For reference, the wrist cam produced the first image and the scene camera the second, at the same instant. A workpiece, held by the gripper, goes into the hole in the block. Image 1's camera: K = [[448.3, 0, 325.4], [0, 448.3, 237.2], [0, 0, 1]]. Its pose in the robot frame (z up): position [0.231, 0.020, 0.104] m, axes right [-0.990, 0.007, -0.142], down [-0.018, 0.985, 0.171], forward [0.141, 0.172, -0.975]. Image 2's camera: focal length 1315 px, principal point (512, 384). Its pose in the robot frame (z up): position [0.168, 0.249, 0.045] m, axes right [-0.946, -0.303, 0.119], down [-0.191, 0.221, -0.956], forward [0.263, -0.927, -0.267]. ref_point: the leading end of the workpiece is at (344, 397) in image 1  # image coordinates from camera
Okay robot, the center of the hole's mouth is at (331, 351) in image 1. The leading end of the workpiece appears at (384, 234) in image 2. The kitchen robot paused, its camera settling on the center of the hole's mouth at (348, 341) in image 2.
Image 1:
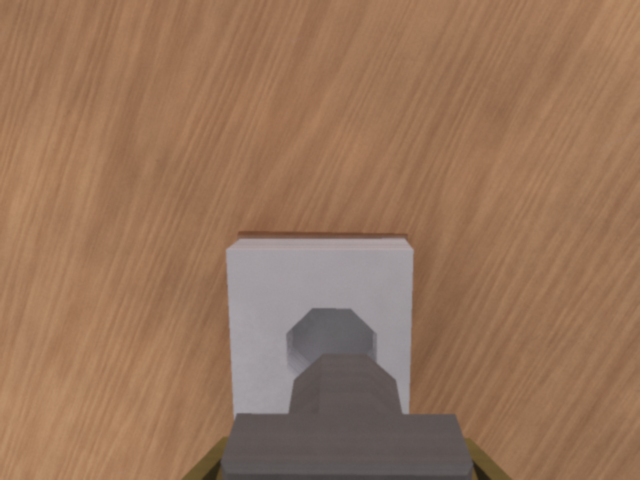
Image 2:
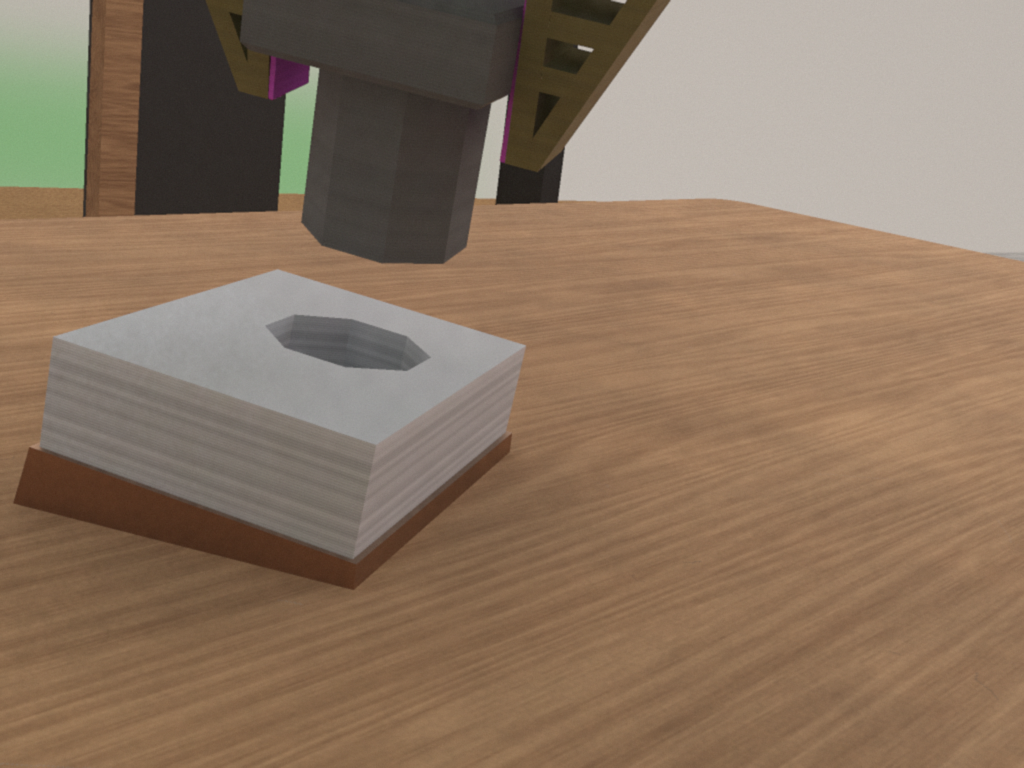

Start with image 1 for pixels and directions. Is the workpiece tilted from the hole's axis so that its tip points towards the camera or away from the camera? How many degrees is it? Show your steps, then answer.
Tip at (344, 397)
20 mm back along its center line: (345, 469)
If it were straight, that would be at (345, 456)
The difference has a component of 13.3 px away from the camera
At about 5.01 px/mm, that's 13.3 / 5.01 = 2.7 mm
Its tail end leans asin(2.7 / 20) = 8° that way, so its tip points towards the camera
Answer: 8° towards
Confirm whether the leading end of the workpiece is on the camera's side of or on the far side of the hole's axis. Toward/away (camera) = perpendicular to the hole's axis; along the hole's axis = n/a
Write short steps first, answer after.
Image 1: tip at (344, 397), hole at (331, 351)
Image 2: tip at (384, 234), hole at (348, 341)
Let g be the gap along the axis, d the offset away from image 1's camera, and s the offset to the right in image 1
s ≈ 3.4 mm
In image 1 it looks 9.8 mm out along the axis: 0.41 g + 0.91 d - 0.03 s = 9.8
In image 2 it looks 16.3 mm out along the axis: 0.96 g - 0.27 d - 0.11 s = 16.3
Solving: g = 18.1 mm, d = 2.7 mm
Answer: Far side
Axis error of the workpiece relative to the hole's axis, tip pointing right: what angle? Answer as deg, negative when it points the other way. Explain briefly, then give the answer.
Tip at (344, 397)
20 mm back along its center line: (345, 469)
If it were straight, that would be at (345, 456)
The difference has a component of 0.4 px right
At about 5.59 px/mm, that's 0.4 / 5.59 = 0.1 mm
Its tail end leans asin(0.1 / 20) = 0° that way
Answer: 0
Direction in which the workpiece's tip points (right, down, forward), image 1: [0.03, -0.30, 0.95]
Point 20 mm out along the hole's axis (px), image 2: (373, 214)
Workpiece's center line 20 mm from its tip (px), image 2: (404, 100)
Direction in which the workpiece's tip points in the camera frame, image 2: [-0.18, 0.89, 0.41]
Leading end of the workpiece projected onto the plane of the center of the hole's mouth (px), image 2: (361, 351)
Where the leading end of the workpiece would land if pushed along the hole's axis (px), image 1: (344, 361)
